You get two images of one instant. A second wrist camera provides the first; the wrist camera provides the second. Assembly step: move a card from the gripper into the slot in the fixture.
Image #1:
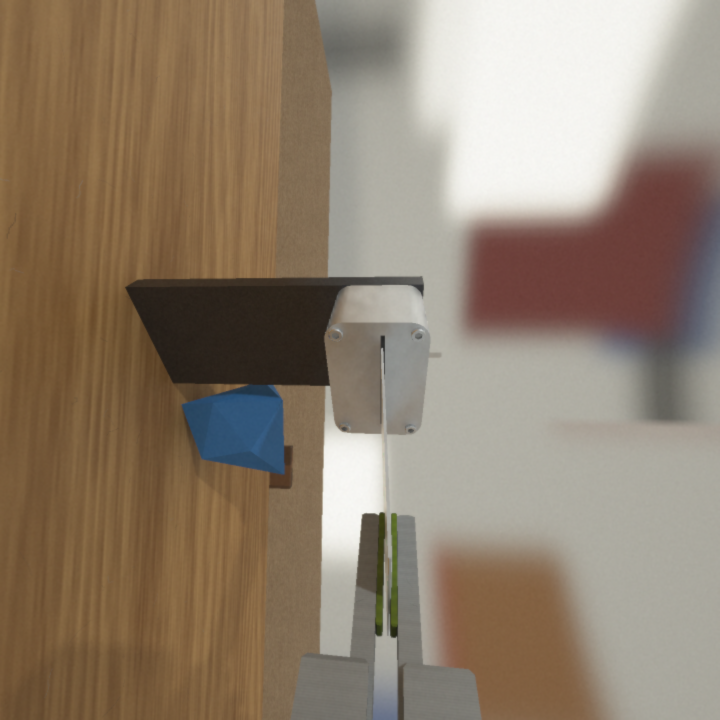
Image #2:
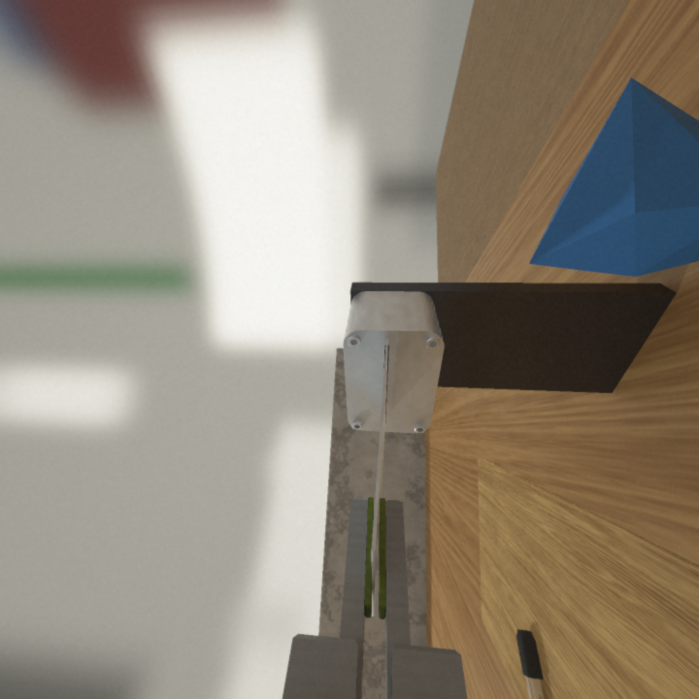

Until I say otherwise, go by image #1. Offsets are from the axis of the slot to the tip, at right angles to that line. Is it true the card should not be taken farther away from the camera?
Yes

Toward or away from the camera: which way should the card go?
Toward the camera

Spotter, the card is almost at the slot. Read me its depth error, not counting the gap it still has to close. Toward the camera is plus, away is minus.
-5.2 mm

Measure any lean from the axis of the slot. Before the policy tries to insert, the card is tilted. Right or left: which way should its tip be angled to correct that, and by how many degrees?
Right, 2 degrees

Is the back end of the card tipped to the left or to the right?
right
